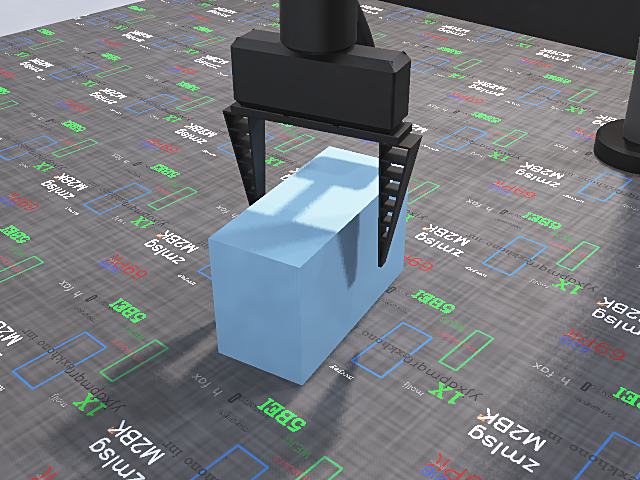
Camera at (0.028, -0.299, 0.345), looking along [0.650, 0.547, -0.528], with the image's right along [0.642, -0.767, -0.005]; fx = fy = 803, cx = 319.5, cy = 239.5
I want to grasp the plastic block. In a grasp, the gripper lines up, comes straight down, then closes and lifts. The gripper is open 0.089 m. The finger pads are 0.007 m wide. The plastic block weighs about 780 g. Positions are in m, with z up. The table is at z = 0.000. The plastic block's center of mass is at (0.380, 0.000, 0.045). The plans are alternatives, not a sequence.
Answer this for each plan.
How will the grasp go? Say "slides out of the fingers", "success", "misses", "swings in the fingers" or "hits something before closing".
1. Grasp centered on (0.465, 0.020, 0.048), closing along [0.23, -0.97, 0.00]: misses
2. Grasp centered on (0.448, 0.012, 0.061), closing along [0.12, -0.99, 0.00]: swings in the fingers
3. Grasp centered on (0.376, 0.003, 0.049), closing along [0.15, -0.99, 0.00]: success
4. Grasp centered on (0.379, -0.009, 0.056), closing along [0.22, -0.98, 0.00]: success
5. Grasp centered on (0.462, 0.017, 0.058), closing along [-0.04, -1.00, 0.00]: slides out of the fingers
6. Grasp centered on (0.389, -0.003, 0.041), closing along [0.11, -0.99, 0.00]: success
